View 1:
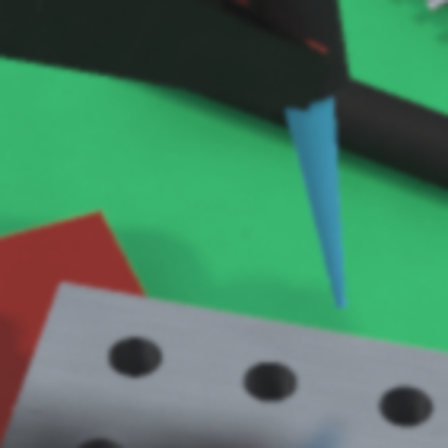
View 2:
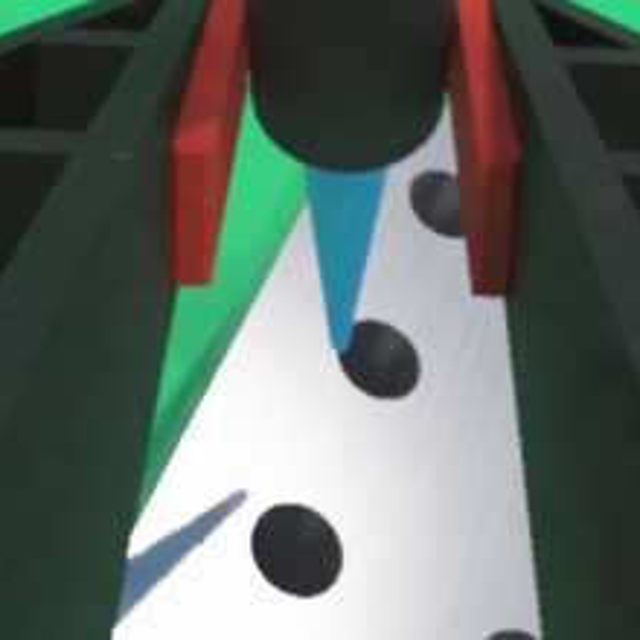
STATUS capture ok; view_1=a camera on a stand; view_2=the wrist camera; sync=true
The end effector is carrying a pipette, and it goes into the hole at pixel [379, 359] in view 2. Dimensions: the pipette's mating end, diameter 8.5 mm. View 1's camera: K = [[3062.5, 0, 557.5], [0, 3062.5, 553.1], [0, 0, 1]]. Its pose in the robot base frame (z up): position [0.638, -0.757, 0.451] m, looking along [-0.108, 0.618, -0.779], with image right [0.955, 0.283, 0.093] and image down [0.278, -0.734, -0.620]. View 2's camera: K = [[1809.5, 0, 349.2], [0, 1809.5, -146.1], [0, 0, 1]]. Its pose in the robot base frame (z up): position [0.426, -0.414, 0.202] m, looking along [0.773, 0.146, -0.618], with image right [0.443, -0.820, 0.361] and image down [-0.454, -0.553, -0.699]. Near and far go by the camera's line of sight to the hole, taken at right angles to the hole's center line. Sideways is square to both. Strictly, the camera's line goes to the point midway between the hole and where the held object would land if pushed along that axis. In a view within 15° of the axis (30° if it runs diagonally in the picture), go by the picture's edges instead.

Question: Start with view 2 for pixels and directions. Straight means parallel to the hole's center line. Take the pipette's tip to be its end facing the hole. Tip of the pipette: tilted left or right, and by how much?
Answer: Right by 13.7°
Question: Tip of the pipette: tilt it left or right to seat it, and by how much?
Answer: Left by 13.7°
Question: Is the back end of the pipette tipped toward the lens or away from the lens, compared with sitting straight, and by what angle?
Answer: Toward the lens, 16.2°
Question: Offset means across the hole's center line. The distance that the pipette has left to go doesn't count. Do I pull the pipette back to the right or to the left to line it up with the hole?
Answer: right
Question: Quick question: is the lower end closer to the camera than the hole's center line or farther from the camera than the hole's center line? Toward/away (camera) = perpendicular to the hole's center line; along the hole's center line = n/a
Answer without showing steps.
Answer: Closer
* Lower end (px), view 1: (341, 306)
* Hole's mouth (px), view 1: (405, 406)
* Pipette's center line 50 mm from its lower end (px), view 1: (298, 35)
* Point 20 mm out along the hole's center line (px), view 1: (412, 328)
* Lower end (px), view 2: (339, 343)
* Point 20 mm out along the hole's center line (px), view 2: (455, 250)
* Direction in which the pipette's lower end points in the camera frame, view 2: [-0.02, 0.66, 0.75]
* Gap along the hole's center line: 16 mm
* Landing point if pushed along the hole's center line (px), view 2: (281, 428)
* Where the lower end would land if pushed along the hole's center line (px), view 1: (337, 367)
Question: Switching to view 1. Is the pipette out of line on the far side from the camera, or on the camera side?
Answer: On the far side from the camera, 8 mm.
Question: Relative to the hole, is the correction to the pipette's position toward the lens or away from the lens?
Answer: Toward the lens
